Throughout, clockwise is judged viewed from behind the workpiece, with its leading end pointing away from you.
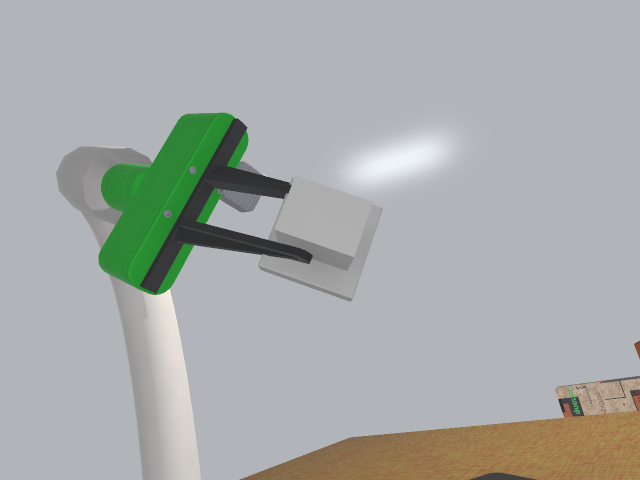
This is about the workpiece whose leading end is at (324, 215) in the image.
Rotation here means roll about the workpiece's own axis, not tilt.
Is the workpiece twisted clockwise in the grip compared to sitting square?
yes

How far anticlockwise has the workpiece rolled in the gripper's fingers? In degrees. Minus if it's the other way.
-5
